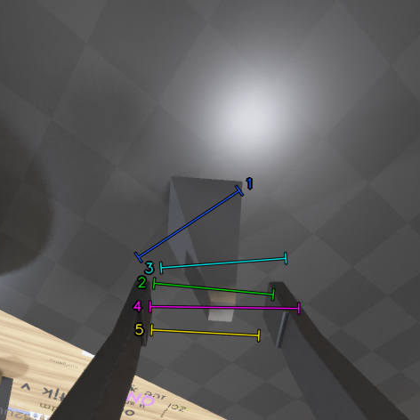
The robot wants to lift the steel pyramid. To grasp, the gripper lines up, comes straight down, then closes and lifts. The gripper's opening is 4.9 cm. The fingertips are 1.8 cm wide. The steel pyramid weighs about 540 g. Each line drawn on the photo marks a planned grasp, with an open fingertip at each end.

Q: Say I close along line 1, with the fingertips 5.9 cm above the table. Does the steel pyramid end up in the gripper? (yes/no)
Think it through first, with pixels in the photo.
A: Open fingertips: [138, 257] and [239, 190]
Way in: clear.
The fingers overlap it by 1.3 cm from their tips.
They meet a corner or a slope.
That's too steep for friction to hold.
Answer: no
